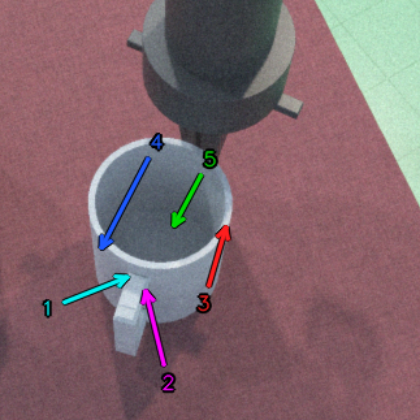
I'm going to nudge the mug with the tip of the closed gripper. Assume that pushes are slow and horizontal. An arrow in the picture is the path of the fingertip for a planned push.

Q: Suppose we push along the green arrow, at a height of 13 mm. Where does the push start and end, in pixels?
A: From (200, 175) to (174, 225)

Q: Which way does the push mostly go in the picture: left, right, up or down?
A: down

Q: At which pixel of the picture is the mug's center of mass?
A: (155, 248)

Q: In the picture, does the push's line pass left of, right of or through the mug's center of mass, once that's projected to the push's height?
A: Through it

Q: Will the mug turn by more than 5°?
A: No.
